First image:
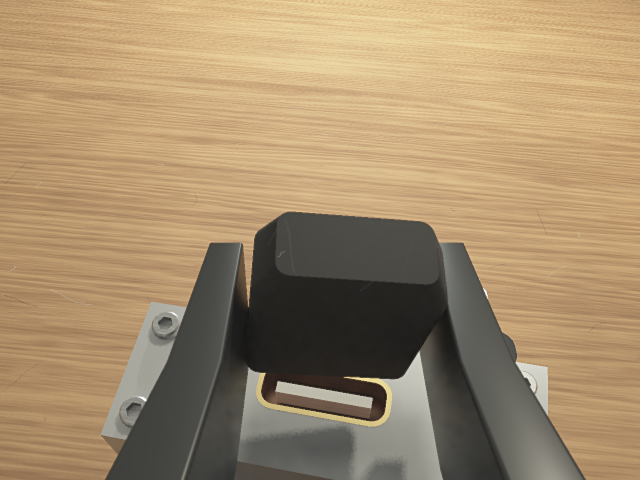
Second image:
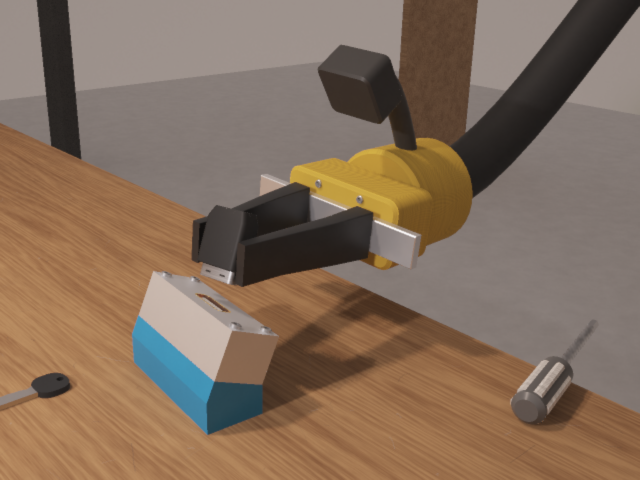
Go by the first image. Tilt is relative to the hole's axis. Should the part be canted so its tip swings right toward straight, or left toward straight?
Right
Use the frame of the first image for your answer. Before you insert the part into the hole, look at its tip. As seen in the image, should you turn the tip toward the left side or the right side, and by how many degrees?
The right side, 8 degrees
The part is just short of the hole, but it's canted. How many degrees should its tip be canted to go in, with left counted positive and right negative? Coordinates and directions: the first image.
-8°
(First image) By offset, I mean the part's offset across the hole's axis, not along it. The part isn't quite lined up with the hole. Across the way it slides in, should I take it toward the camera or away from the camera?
toward
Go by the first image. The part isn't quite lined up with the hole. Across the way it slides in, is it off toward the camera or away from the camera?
away
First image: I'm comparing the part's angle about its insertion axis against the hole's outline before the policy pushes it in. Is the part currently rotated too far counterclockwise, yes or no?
Yes.
